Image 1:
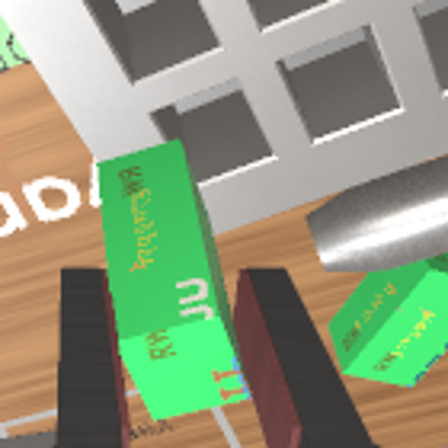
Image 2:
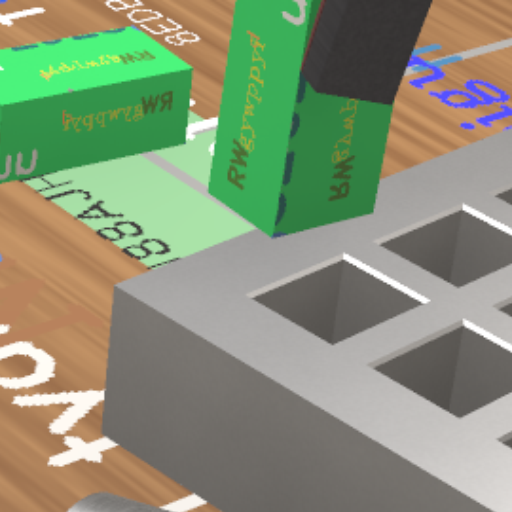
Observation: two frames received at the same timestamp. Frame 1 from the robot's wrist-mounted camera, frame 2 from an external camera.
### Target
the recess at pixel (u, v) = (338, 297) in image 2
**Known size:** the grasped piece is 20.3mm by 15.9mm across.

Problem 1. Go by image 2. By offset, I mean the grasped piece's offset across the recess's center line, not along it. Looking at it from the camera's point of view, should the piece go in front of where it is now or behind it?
front

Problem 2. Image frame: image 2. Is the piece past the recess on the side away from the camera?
Yes

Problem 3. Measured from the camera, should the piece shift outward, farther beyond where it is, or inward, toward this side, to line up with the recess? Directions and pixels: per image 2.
Inward

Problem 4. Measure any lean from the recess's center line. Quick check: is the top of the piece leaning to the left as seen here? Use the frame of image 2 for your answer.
No.

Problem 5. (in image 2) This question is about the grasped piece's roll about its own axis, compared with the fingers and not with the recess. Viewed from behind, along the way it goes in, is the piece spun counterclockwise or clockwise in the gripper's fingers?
counterclockwise

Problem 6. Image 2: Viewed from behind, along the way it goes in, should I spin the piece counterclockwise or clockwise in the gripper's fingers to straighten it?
clockwise

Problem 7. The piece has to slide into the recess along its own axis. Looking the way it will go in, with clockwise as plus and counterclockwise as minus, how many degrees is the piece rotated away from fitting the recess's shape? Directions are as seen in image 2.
+7°

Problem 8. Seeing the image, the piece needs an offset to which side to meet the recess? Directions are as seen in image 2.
The right

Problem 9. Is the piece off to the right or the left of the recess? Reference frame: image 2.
It's off to the left.

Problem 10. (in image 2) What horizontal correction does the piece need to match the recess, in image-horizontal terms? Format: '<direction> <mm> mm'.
right 9.2 mm
